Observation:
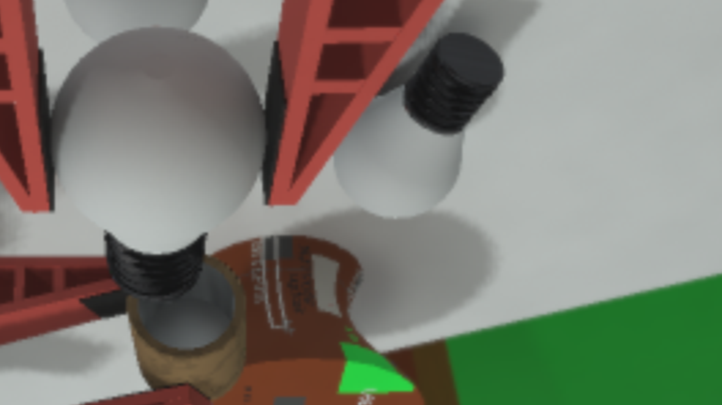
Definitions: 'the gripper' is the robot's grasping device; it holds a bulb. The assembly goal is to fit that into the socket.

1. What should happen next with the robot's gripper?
Swing the bulb's tail end 5° left, pivoting on its leading end. Shift the bulb 4.7 mm right. Then guide it straight in.
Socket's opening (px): (186, 303)
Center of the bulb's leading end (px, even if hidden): (154, 260)
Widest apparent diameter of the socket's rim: 97 px
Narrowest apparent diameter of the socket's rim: 88 px
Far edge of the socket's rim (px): (180, 260)
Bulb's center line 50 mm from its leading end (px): (158, 73)
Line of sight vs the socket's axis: 25°
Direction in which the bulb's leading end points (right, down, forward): [0.02, 0.57, 0.82]
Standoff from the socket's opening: 19.1 mm
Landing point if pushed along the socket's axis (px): (161, 307)
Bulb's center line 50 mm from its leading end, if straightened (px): (129, 86)
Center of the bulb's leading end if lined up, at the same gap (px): (181, 256)
